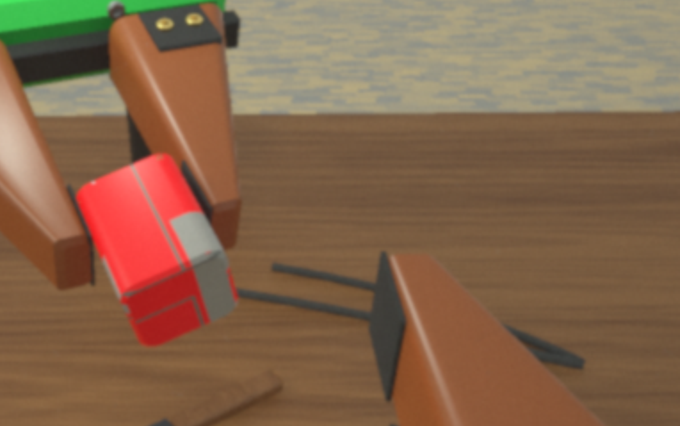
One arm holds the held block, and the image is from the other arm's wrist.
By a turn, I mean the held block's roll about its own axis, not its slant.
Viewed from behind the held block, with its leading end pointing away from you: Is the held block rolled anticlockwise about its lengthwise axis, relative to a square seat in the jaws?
no

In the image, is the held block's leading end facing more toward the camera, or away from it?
toward

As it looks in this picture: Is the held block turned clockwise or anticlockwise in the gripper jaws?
anticlockwise

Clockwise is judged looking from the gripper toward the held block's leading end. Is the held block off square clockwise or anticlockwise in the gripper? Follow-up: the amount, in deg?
16° clockwise
